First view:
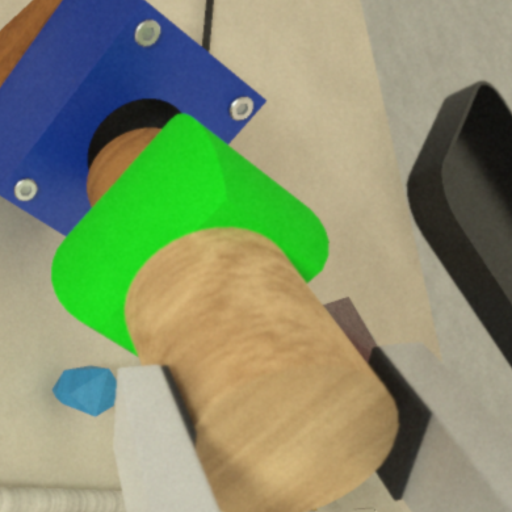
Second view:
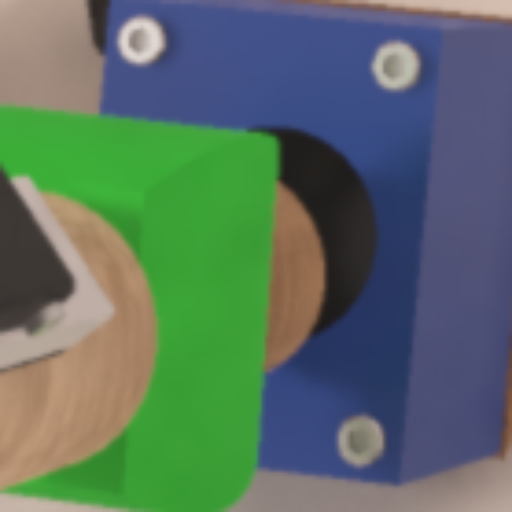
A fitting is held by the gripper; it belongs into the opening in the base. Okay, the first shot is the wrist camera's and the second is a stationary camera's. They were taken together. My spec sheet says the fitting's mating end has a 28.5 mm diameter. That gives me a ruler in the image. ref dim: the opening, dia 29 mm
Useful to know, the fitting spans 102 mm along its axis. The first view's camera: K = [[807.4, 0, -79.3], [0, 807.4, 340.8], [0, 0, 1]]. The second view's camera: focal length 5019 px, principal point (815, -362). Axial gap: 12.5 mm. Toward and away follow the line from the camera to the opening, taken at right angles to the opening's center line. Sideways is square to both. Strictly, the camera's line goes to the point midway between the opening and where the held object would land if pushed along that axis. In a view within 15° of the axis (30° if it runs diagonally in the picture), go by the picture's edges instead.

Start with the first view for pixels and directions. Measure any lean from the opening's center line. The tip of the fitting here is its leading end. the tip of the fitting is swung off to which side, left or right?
right
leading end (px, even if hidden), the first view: (140, 178)
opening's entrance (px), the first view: (138, 150)
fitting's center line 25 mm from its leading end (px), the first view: (164, 222)
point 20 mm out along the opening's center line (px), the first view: (165, 180)
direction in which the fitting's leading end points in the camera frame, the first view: [-0.01, -0.59, 0.81]
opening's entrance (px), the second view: (272, 235)
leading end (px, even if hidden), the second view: (227, 270)
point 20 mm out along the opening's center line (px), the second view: (223, 242)
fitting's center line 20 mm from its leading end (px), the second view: (163, 289)
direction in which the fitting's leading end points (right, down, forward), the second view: [0.29, 0.00, 0.96]
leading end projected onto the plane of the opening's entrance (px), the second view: (258, 265)
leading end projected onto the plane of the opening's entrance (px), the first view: (124, 159)

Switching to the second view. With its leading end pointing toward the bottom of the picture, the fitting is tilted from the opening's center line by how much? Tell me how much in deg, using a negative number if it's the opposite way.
-3
